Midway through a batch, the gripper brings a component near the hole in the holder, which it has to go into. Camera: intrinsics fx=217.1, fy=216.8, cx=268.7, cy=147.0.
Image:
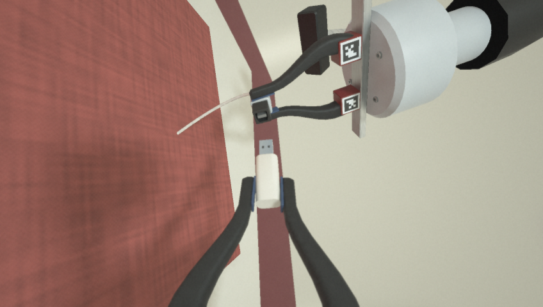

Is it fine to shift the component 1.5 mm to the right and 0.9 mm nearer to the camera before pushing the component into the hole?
Not yet. That move goes the wrong way. Swing the component's rear end 11° nearer to the camera, pivoting on its tip. Roll it 8° anticlockwise, as seen from its rear end. Move the component 1.5 mm to the left and 0.9 mm nearer to the camera. Then push it straight in.
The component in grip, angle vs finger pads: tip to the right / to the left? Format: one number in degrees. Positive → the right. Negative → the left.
-3
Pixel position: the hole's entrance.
(262, 116)
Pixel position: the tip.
(266, 143)
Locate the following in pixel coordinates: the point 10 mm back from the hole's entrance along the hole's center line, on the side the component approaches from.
(262, 124)
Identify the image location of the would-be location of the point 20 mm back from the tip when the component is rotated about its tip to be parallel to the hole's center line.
(268, 166)
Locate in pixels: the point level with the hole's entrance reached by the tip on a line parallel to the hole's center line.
(264, 117)
